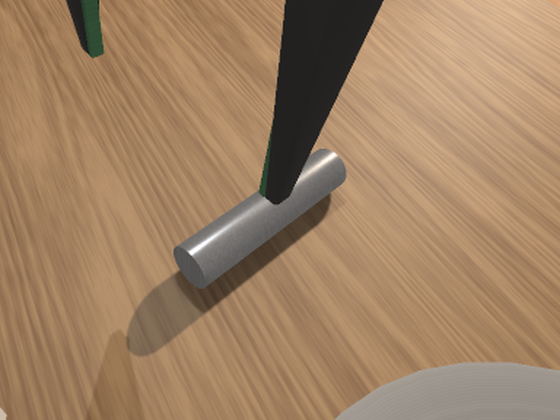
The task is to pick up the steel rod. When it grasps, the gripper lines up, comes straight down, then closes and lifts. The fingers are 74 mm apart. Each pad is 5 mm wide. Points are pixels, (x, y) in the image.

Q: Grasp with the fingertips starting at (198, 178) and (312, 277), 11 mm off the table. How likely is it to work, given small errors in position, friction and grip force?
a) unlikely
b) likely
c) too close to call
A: b
